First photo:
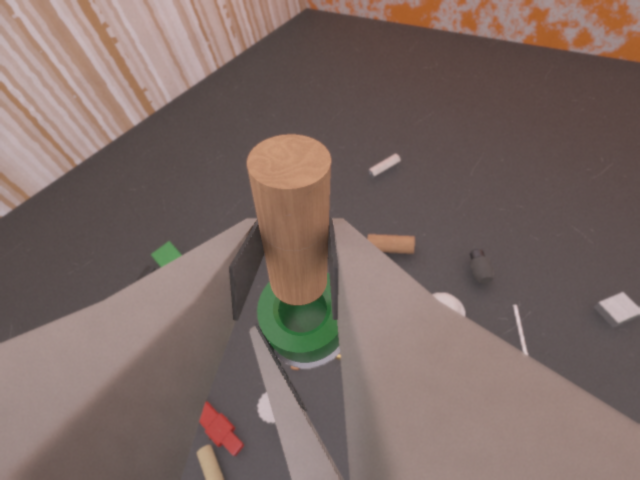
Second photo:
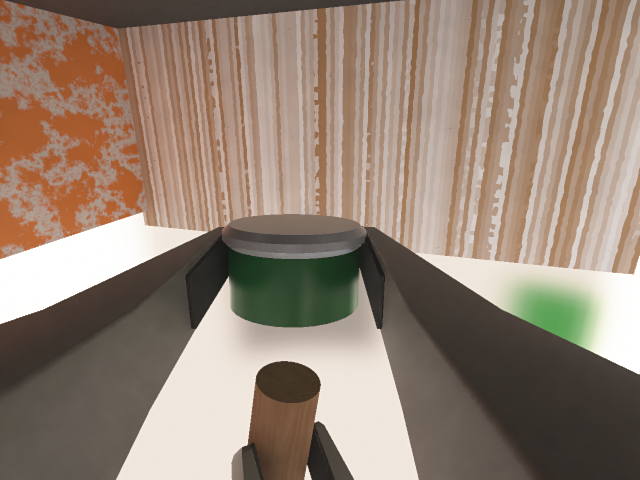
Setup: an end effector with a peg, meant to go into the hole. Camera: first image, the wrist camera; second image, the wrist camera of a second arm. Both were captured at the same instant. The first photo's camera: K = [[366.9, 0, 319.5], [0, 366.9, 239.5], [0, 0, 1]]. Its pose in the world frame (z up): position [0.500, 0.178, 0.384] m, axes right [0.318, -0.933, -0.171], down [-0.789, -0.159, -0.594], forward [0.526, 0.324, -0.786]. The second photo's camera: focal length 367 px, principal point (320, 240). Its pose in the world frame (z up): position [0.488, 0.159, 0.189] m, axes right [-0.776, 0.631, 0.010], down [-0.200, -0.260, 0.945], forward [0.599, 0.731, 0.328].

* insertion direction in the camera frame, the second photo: [0.02, -0.98, -0.20]
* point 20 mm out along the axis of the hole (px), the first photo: (295, 287)
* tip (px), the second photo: (288, 380)
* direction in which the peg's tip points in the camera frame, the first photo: [0.00, 0.62, 0.78]
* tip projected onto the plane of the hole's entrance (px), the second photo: (288, 301)
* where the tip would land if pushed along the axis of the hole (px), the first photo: (306, 306)
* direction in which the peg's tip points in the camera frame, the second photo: [0.15, -0.96, -0.25]
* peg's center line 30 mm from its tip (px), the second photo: (277, 456)
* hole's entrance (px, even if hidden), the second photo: (294, 300)
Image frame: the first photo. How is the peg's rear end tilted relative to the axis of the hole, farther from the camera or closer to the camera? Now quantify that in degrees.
farther, 5.1°
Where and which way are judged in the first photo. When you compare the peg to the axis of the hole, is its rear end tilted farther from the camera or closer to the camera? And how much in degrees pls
farther, 5.1°
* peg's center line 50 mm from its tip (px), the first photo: (290, 177)
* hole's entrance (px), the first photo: (301, 306)
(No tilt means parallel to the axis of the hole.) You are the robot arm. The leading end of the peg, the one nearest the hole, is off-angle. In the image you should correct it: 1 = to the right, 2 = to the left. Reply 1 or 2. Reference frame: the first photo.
1
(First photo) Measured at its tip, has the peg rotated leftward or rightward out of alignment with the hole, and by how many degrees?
Leftward, 6.5°
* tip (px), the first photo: (298, 279)
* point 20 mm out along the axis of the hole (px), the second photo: (294, 359)
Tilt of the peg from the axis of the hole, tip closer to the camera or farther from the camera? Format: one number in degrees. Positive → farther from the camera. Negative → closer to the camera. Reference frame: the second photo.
-3.8
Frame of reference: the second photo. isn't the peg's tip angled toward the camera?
yes
